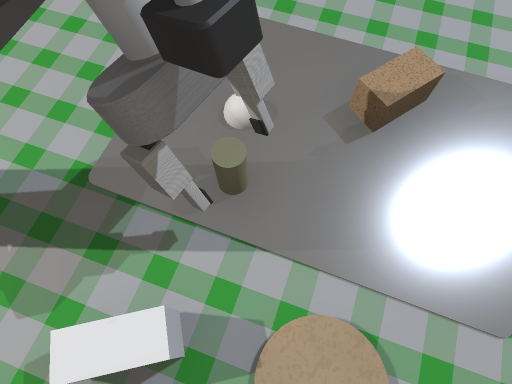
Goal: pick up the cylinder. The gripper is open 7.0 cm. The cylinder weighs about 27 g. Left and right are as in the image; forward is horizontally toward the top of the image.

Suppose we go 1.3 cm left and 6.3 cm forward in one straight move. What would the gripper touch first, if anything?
Nothing
